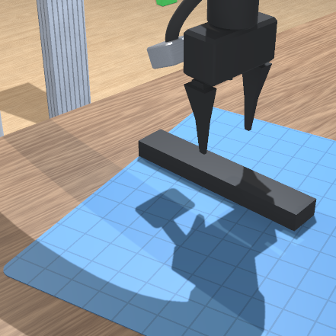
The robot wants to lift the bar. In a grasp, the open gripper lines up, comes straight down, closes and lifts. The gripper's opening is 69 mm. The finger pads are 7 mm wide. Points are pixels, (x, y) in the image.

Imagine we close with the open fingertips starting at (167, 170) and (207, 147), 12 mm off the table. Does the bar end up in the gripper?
Yes
